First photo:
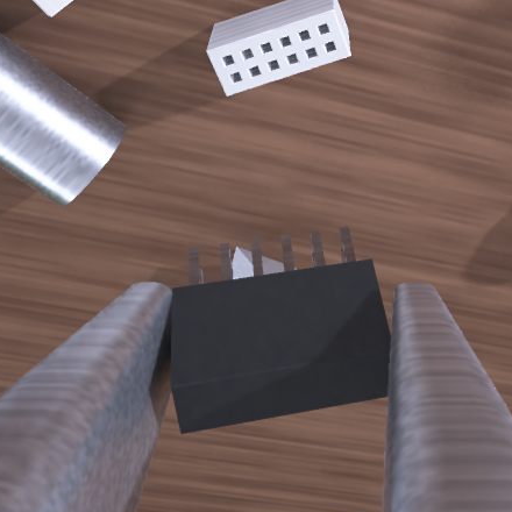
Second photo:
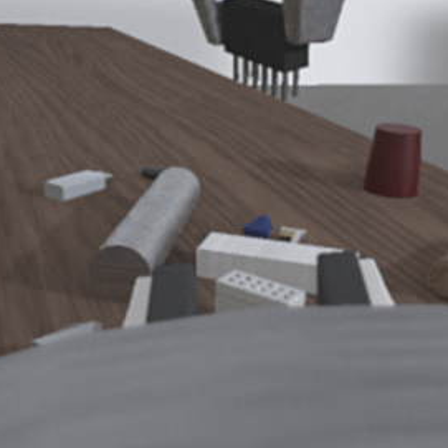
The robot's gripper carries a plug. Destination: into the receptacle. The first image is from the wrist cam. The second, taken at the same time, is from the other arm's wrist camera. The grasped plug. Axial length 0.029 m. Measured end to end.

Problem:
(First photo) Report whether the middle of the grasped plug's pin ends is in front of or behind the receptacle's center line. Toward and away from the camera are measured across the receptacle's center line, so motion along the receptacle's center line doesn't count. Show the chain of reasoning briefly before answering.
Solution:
The first photo: leading end at x=271, y=251, receptacle at x=279, y=54
The second photo: leading end at x=265, y=88, receptacle at x=260, y=285
Let g be the gap along the axis, d the offset away from the first photo's camera, and s the offset to the right in the first photo
s ≈ 1.7 mm
In the first photo it looks 33.9 mm out along the axis: 0.39 g + 0.92 d - 0.01 s = 33.9
In the second photo it looks 68.7 mm out along the axis: 0.9 g - 0.25 d - 0.35 s = 68.7
Solving: g = 78.0 mm, d = 3.8 mm
So: Behind
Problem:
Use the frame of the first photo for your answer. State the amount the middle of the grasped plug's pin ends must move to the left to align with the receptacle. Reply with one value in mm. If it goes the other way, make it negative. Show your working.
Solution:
Leading end at x=271, y=251, receptacle at x=279, y=54
Gap along the axis ≈ 78.0 mm
Pushed straight in, it lands at x=284, y=69
Its miss has a component of 6.7 px to the right
Scale that way ≈ 3.98 px/mm
Offset = 6.7 / 3.98 = 1.7 mm
So: 1.7
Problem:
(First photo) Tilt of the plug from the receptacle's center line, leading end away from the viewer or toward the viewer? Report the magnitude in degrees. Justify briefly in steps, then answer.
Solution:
Leading end at x=271, y=251
20 mm back along its center line: x=282, y=344
If it were straight, that would be at x=265, y=329
The difference has a component of 16.0 px away from the viewer
At about 5.21 px/mm, that's 16.0 / 5.21 = 3.1 mm
Its rear end leans asin(3.1 / 20) = 9° that way, so its leading end points toward the viewer
So: 9° toward
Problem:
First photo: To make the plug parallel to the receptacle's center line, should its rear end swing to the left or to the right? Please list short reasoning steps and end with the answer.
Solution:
Leading end at x=271, y=251
20 mm back along its center line: x=282, y=344
If it were straight, that would be at x=265, y=329
The difference has a component of 17.6 px to the right
At about 6.64 px/mm, that's 17.6 / 6.64 = 2.7 mm
Its rear end leans asin(2.7 / 20) = 8° that way, so its leading end points to the left
So: Left
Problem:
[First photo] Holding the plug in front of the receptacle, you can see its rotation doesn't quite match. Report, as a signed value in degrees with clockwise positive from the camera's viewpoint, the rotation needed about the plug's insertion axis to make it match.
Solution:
-17 degrees
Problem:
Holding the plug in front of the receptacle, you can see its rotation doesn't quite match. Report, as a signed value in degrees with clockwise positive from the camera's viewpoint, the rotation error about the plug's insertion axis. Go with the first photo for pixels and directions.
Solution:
+17 degrees
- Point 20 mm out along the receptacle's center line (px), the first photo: x=276, y=87
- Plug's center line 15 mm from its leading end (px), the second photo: x=265, y=45
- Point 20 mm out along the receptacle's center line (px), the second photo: x=263, y=238
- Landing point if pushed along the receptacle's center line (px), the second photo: x=253, y=289
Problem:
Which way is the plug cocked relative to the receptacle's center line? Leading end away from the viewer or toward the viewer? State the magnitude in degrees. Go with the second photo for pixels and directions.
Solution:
11° away
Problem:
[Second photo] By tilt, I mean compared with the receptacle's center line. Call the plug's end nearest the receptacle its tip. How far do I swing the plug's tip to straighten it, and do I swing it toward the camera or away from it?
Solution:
11°, toward the camera
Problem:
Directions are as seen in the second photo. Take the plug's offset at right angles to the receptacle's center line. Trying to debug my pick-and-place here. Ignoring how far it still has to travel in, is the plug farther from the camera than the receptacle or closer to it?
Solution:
Closer
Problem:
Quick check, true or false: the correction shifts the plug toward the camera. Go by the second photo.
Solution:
False
